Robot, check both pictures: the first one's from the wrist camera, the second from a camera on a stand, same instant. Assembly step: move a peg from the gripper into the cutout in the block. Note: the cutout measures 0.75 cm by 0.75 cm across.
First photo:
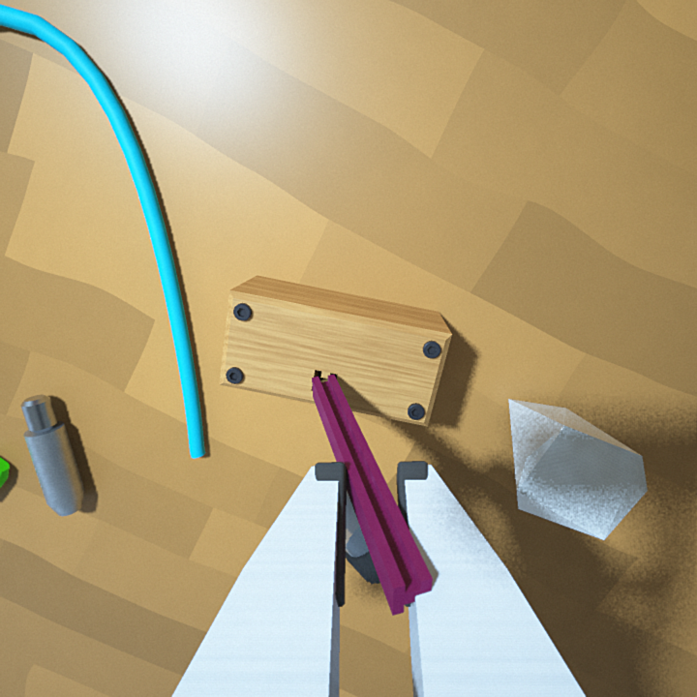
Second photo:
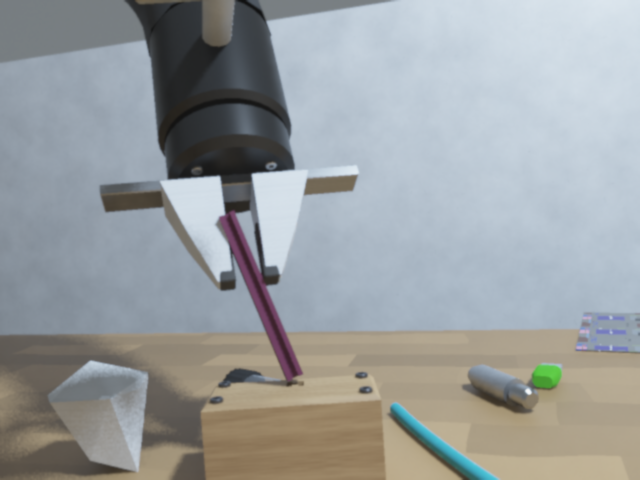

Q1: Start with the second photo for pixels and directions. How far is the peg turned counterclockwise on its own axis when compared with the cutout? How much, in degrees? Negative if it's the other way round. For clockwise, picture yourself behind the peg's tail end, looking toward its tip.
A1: 13
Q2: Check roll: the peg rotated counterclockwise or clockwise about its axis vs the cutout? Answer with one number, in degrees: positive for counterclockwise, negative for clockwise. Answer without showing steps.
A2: 13
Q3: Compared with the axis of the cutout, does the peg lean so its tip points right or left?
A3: right
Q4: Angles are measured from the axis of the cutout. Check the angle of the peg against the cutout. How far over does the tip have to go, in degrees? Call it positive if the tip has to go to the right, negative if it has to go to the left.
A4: -19°
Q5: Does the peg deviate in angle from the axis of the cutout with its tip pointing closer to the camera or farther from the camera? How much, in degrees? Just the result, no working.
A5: closer, 7°
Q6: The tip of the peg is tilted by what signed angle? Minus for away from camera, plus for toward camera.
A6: +7°
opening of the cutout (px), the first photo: (324, 382)
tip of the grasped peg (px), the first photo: (323, 385)
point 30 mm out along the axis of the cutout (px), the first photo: (311, 422)
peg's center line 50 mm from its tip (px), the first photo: (368, 493)
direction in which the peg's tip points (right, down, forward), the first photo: [-0.25, -0.43, 0.87]
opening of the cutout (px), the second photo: (295, 383)
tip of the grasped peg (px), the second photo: (294, 377)
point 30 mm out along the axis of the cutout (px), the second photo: (290, 315)
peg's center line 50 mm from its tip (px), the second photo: (249, 271)
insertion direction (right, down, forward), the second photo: [0.07, 1.00, 0.05]
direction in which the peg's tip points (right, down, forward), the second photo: [0.39, 0.92, -0.05]
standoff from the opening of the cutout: 3 mm
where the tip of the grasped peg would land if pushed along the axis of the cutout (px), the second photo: (295, 383)
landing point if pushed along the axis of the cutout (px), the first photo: (324, 382)
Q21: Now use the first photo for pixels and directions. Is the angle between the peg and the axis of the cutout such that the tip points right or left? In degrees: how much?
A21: left, 20°
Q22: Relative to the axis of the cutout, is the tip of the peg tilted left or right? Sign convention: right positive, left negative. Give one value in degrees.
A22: -20
